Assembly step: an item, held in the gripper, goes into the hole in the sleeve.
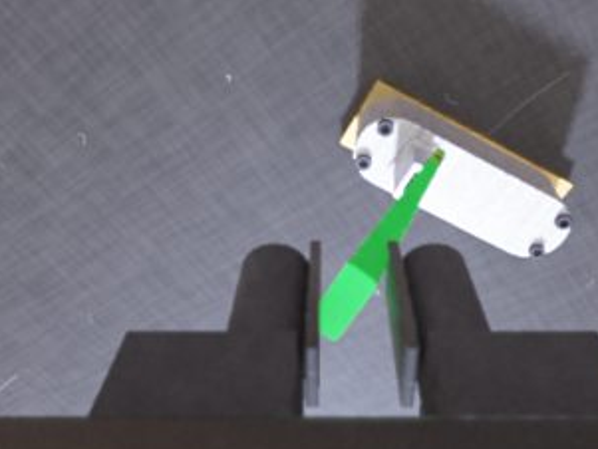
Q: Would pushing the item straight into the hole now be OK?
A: Not yet. Swing the item's back end 13° right and 13° to the far side, pivoting on its tip. Move the item 6.9 mm left and 7.5 mm to the far side. Then guide it straight in.
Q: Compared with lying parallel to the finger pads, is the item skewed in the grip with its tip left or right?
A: Right
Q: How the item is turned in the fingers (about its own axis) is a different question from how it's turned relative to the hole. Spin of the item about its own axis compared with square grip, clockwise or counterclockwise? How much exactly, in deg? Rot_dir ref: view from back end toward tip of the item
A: Clockwise, 30°
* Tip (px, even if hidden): (435, 161)
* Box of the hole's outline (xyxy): [401, 171, 428, 199]
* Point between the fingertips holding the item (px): (353, 267)
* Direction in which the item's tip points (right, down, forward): [0.35, -0.28, 0.90]
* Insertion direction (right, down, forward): [0.08, -0.46, 0.88]
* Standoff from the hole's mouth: 0.9 mm
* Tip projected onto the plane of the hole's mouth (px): (434, 159)
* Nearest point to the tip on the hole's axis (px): (415, 186)
